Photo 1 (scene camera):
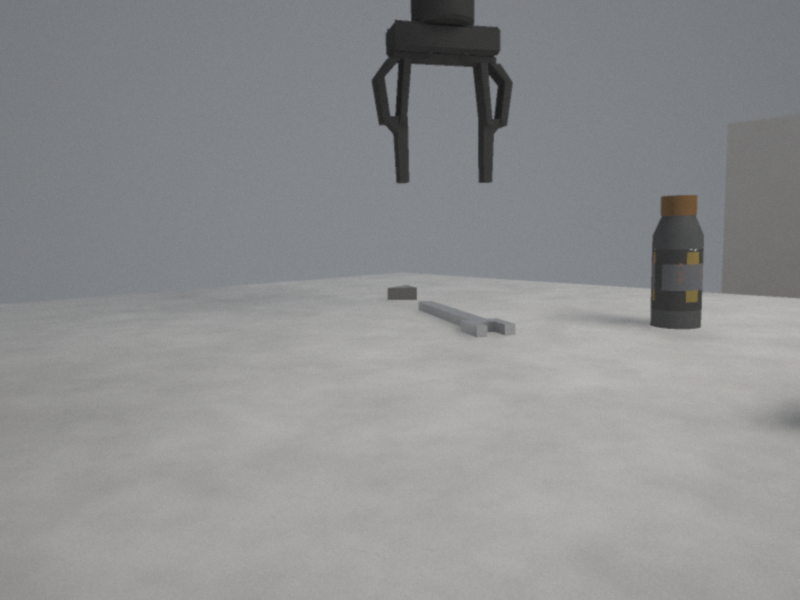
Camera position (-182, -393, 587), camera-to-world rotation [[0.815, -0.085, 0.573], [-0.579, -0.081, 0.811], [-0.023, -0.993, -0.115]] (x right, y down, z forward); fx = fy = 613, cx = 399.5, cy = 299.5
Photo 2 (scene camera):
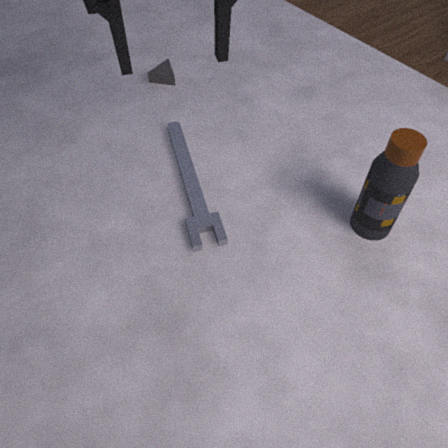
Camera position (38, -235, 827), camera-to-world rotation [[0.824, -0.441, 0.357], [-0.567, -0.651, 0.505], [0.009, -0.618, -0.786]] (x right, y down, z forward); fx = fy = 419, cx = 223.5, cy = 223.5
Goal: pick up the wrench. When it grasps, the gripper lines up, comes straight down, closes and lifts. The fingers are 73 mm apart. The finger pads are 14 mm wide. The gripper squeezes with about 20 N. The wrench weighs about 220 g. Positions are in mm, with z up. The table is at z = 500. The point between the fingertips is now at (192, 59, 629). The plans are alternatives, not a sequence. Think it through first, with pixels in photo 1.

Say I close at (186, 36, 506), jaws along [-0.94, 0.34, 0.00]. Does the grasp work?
Open fingertips: (420, 318) and (494, 313)
Their height above the table: 6 mm
Way in: clear.
The fingers overlap it by 3 mm from their tips.
Width at the pads: 14 mm
Once gripped, the pads press on it head-on.
Weight: about 220 g
Center of mass: (458, 317), 0 mm horizontally from the middle of where it's gripped
The pads can hold that.
Answer: Yes

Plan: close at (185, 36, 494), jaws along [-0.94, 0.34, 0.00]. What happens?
Open fingertips: (419, 330) and (493, 325)
Their height above the table: -6 mm
Way in: a finger hits the table at (421, 326).
Answer: A finger hits the table on the way in.

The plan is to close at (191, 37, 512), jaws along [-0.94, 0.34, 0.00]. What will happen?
Open fingertips: (423, 310) and (496, 306)
Their height above the table: 12 mm
Way in: clear.
Between the pads: nothing. They close 3 mm short of it.
Answer: The fingers miss it, and close on air.

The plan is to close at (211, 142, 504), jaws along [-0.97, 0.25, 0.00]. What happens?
Open fingertips: (380, 307) and (441, 303)
Their height above the table: 4 mm
Way in: clear.
Between the pads: nothing. They close 3 mm to the side of it.
Answer: The fingers miss it, and close on air.

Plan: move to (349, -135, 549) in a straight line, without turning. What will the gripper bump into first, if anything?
Path of the gripper's tip: (444, 182) to (735, 266)
Height above the table: 129 mm to 49 mm
After 223 mm, a finger hits the bottle at (656, 235).
Answer: The bottle
